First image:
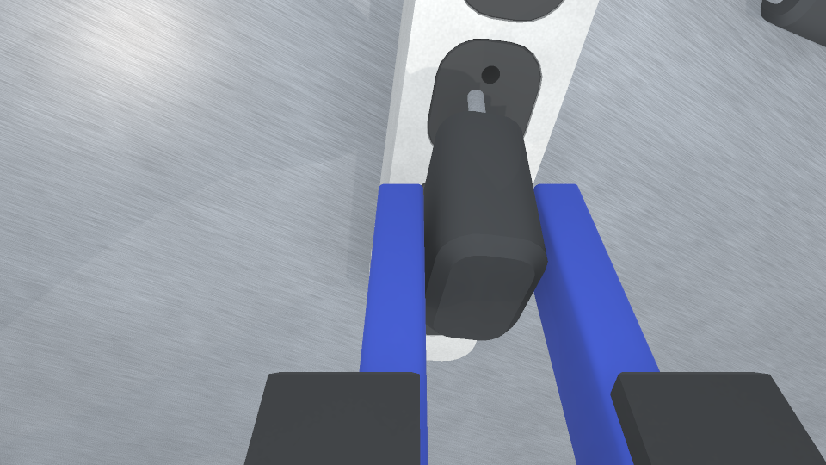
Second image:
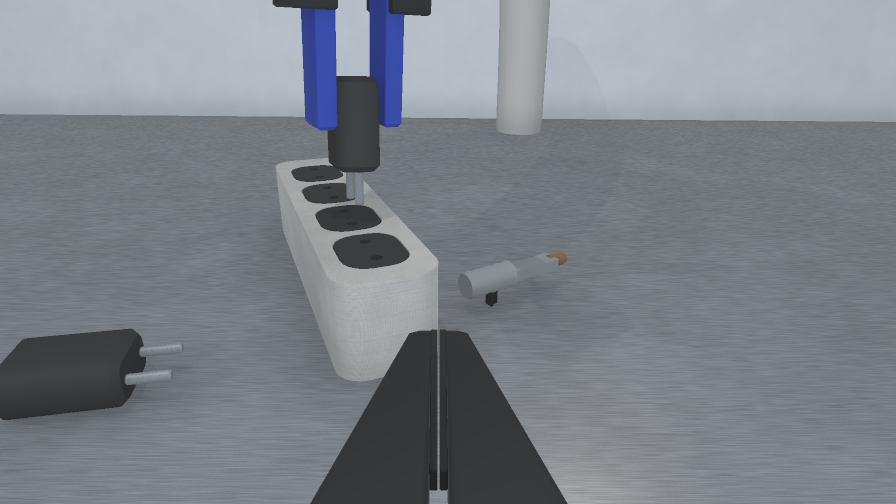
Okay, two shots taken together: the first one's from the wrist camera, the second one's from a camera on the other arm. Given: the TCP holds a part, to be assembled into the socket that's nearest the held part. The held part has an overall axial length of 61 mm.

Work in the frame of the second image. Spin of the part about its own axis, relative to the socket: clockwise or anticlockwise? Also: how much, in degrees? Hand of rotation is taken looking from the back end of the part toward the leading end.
0.1° anticlockwise

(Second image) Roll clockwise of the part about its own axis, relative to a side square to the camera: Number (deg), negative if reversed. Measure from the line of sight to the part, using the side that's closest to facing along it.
-13.2

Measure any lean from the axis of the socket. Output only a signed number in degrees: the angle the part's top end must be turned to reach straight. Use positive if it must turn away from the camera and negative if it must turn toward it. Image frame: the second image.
-8.2

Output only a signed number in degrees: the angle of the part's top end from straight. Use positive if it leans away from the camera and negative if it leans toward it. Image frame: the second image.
8.2

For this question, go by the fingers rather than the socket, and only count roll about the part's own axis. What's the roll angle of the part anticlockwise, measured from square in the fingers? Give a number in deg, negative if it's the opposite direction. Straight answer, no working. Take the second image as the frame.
-8.8

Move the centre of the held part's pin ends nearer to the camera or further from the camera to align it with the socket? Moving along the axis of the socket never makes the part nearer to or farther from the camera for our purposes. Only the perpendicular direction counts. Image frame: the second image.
nearer

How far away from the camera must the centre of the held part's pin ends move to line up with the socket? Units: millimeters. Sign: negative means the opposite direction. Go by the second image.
-3.9
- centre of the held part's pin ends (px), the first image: x=467, y=124
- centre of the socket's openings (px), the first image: x=482, y=105
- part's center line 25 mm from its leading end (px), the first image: x=471, y=182
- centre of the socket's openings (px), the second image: x=348, y=217
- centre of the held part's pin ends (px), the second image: x=355, y=201
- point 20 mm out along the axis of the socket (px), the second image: x=345, y=179
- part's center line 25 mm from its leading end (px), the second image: x=353, y=152
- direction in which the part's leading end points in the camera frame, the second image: [-0.01, 0.96, 0.26]
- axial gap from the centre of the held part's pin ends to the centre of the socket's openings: 7.0 mm
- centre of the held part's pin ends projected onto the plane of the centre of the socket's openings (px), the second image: x=355, y=214
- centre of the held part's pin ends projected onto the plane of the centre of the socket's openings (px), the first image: x=464, y=113

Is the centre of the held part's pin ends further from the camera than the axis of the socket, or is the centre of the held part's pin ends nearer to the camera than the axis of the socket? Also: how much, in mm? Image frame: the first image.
0.3 mm further
